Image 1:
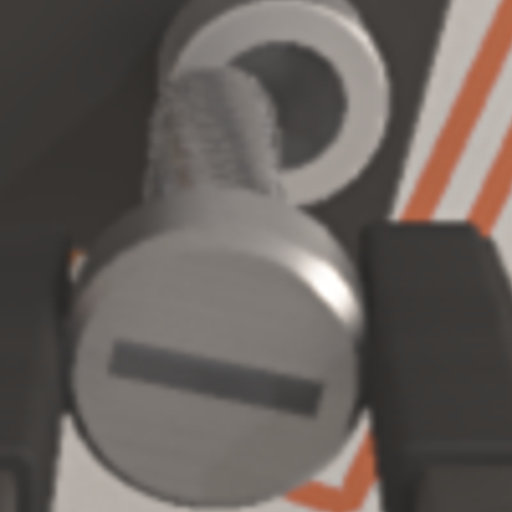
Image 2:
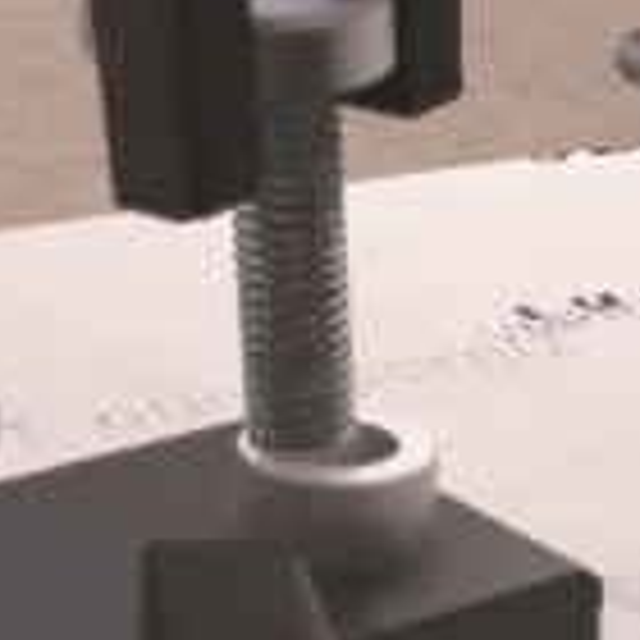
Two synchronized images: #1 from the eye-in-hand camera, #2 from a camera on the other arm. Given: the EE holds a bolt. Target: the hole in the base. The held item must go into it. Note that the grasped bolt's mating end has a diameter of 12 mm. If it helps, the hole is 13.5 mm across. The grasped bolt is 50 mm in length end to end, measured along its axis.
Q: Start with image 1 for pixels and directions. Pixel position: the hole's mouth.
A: (277, 107)

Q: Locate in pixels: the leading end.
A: (214, 121)

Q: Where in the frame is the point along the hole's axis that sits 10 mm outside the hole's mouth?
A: (291, 148)

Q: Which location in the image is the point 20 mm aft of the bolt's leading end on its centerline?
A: (214, 208)

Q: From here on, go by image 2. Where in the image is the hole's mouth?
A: (337, 442)

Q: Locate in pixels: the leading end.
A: (301, 437)

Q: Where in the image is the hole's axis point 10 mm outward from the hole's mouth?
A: (339, 355)

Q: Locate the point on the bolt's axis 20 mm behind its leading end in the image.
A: (291, 262)

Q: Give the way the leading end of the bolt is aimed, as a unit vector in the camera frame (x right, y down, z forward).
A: [0.09, 0.94, 0.32]

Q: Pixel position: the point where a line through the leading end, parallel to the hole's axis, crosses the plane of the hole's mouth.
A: (300, 460)

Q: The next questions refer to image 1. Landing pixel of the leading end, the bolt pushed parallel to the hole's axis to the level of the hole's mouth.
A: (211, 111)

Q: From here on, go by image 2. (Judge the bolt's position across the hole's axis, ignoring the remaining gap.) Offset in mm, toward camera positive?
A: 5.0 mm

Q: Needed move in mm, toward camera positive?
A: -5.0 mm

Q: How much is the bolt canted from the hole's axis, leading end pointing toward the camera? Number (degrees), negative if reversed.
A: -4.2

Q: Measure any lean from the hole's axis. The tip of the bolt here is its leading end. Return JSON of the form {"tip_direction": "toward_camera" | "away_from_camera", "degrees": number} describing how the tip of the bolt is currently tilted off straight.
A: {"tip_direction": "away_from_camera", "degrees": 4.2}

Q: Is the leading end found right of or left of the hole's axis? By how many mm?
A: 3.8 mm left

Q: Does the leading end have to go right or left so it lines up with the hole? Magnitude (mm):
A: 3.8 mm right
